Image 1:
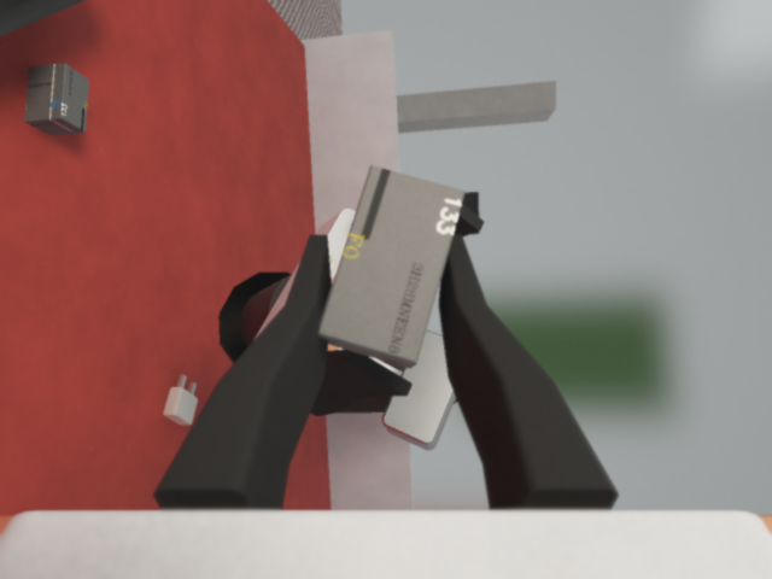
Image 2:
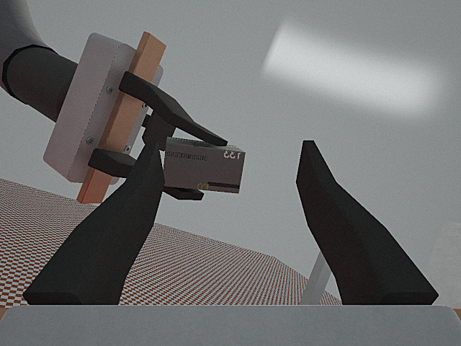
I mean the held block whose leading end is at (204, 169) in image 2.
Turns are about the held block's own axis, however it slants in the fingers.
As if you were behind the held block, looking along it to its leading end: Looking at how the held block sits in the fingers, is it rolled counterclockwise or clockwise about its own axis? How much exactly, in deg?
Clockwise, 16°

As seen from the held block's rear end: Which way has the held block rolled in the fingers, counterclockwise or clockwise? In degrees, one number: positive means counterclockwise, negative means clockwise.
-16

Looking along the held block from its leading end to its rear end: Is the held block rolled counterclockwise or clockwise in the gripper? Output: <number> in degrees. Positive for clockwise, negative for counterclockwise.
-16

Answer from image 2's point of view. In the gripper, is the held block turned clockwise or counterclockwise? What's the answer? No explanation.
Counterclockwise
